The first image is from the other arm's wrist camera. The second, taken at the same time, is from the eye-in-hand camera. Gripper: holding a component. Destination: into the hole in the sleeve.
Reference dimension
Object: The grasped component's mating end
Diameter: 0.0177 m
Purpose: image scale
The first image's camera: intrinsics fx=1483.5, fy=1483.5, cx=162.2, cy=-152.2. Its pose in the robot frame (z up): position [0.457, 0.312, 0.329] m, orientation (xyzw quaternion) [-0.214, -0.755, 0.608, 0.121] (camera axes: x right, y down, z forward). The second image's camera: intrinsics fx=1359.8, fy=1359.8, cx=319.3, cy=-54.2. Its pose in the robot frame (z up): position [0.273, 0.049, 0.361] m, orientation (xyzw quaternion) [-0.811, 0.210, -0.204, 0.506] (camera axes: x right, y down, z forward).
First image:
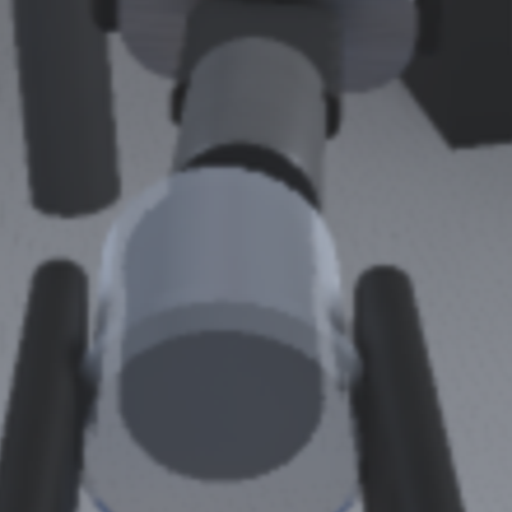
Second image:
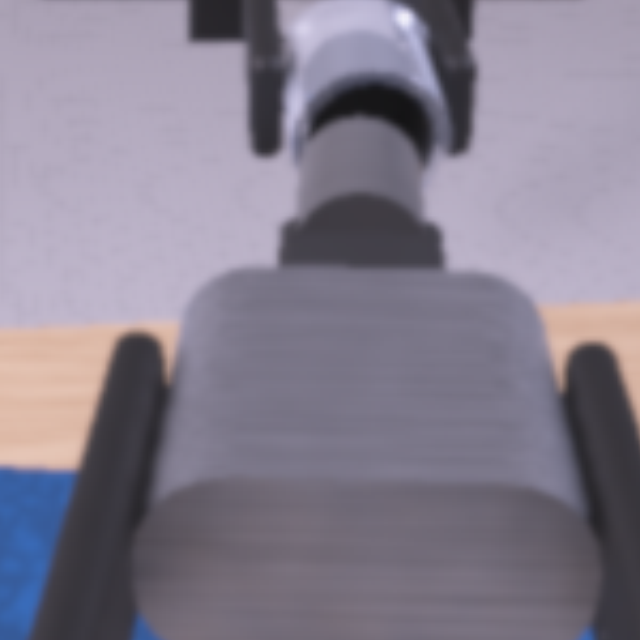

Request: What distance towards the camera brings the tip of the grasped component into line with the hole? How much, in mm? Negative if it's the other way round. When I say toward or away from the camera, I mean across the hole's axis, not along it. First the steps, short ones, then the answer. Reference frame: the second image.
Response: The second image: tip at [359, 171], hole at [371, 141]
The first image: tip at [243, 207], hole at [218, 269]
Let g be the gap along the axis, d the offset away from the second image's camera, and s the offset to the right in the second image
s ≈ -2.6 mm
In the second image it looks 3.8 mm out along the axis: 0.49 g + 0.87 d + 0.01 s = 3.8
In the first image it looks 6.7 mm out along the axis: 0.55 g - 0.81 d + 0.21 s = 6.7
Solving: g = 10.7 mm, d = -1.7 mm
=> -1.7
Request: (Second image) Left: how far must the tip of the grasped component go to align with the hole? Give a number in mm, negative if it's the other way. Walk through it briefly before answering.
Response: Tip at [359, 171], hole at [371, 141]
Gap along the axis ≈ 10.8 mm
Pushed straight in, it lands at [352, 135]
Its miss has a component of 16.8 px left
Scale that way ≈ 6.5 px/mm
Offset = 16.8 / 6.5 = 2.6 mm
=> -2.6
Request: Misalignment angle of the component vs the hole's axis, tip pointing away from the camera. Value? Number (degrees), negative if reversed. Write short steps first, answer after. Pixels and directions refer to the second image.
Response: If it were straight, the component would be seen about 30° from end-on
It's seen about 26° from end-on
Its back end leans 30 - 26 = 4° towards the camera, so its tip points away from the camera
=> +4
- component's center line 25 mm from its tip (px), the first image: [256, 94]
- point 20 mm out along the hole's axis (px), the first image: [216, 173]
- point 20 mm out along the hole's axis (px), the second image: [386, 210]
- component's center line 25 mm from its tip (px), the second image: [360, 258]
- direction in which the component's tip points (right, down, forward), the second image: [0.02, -0.29, 0.96]
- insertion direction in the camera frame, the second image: [-0.07, -0.35, 0.93]
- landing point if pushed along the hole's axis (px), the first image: [246, 261]
